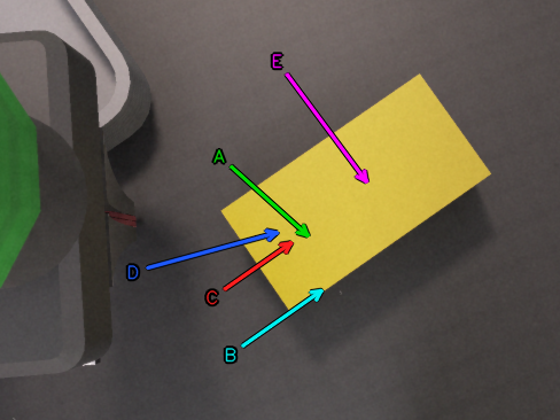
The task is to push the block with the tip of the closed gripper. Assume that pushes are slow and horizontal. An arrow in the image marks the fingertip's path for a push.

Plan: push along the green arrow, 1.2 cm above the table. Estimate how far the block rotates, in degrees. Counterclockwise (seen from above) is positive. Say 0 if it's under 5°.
33
